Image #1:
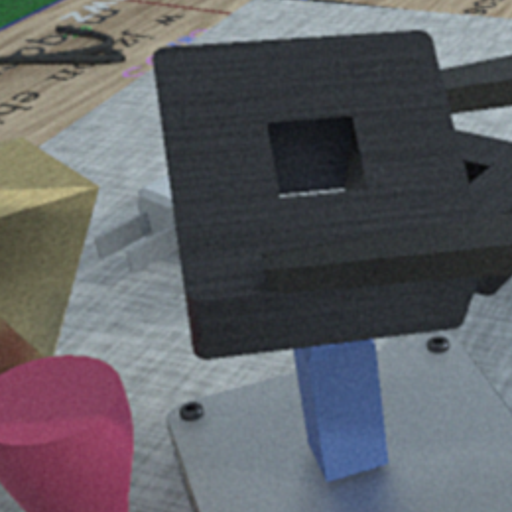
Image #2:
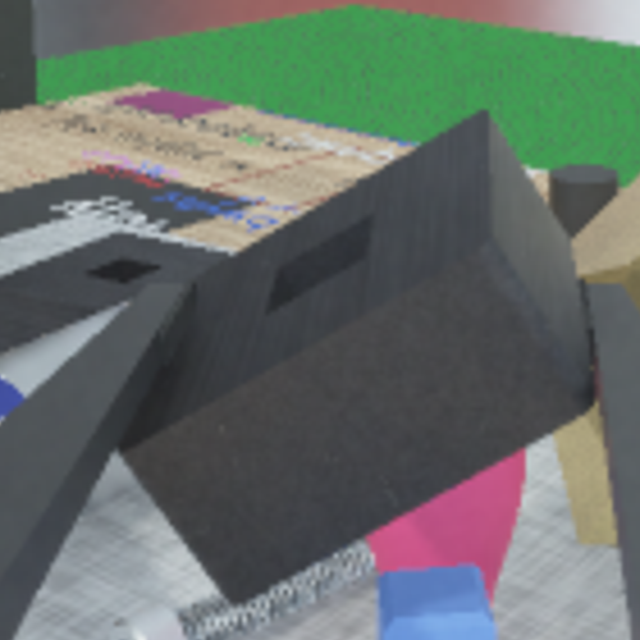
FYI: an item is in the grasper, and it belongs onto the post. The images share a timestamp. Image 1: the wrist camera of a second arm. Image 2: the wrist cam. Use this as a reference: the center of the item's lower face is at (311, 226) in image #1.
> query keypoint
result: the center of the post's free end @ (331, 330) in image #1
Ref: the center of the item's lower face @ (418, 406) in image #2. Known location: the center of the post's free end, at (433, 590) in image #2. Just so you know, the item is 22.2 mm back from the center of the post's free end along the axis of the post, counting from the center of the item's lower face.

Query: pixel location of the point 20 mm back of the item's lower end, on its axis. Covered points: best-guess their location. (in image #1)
(316, 157)

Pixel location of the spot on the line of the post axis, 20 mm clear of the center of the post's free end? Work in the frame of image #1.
(317, 232)

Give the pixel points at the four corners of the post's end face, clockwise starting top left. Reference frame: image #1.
(296, 322), (349, 309), (366, 337), (312, 352)

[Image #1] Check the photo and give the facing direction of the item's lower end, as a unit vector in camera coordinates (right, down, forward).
[-0.15, 0.39, 0.91]

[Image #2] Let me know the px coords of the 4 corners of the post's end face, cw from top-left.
(386, 571), (471, 564), (483, 610), (393, 618)

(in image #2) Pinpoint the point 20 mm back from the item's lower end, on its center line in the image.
(323, 266)

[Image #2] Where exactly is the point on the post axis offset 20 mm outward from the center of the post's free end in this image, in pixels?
(432, 427)

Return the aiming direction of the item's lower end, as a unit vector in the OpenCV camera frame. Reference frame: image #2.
[0.52, 0.83, 0.21]

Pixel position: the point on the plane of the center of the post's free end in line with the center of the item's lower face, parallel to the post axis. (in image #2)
(420, 586)

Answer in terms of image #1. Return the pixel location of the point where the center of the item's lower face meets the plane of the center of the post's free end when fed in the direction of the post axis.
(327, 336)

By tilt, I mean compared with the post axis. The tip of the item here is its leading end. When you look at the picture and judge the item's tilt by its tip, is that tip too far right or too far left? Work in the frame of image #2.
The tip is too far right.

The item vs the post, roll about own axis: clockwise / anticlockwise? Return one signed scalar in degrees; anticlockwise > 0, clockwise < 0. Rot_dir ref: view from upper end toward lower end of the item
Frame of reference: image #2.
-9

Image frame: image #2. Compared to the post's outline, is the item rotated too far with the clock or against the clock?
with

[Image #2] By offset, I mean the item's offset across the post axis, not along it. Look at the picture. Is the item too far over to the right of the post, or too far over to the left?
left

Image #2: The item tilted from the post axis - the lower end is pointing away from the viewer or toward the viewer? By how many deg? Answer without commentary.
away, 3 degrees

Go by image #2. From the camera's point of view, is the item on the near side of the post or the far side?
The far side.

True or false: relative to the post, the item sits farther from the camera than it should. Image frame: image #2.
True
